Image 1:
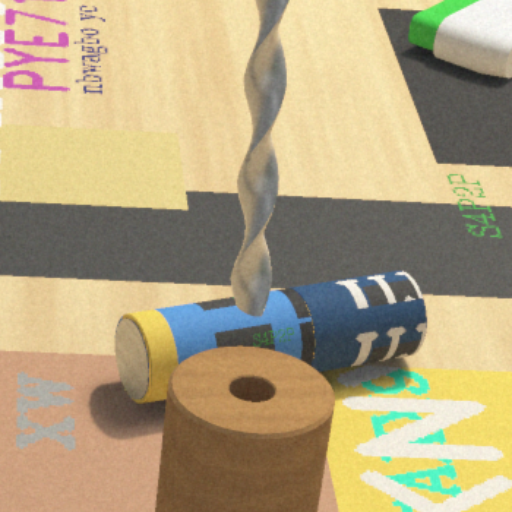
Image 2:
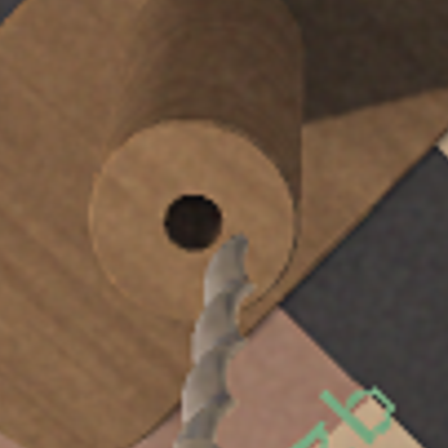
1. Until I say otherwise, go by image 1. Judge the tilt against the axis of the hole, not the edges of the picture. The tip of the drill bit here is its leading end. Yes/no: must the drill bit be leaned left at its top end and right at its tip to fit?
no

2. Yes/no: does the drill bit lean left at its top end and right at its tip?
yes

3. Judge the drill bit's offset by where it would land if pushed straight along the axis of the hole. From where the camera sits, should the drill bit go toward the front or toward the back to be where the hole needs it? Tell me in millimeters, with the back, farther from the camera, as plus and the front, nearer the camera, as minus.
+3.7 mm

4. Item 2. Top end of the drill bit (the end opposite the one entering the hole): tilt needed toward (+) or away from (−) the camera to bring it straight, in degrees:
5°

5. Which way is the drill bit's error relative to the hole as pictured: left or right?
Left
